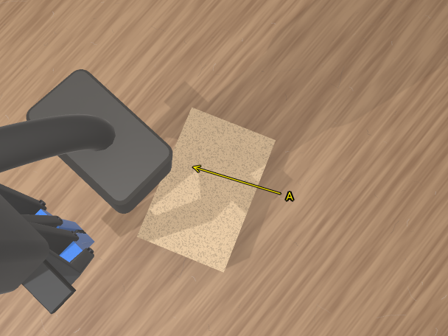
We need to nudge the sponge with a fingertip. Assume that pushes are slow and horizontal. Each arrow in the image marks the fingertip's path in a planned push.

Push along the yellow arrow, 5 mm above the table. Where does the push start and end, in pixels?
From (280, 193) to (193, 167)

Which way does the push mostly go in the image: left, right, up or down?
left

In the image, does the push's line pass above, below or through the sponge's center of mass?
Above it

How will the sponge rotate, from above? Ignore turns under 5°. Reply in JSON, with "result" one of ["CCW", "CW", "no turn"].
{"result": "CCW"}
